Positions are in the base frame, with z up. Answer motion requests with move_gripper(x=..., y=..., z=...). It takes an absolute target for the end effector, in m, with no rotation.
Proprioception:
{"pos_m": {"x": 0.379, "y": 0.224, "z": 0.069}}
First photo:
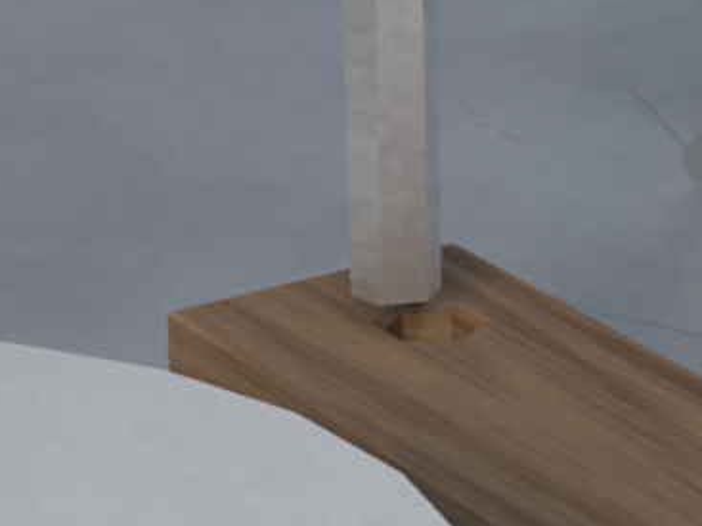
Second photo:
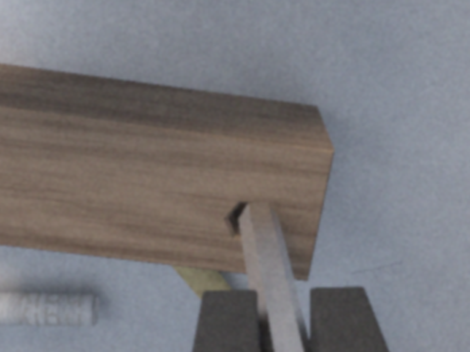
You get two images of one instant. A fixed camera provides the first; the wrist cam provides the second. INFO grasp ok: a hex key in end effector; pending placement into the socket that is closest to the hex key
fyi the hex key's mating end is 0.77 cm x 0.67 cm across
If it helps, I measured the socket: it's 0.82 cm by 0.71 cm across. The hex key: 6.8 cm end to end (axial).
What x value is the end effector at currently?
0.379 m

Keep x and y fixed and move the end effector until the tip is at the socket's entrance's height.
move_gripper(x=0.379, y=0.224, z=0.067)
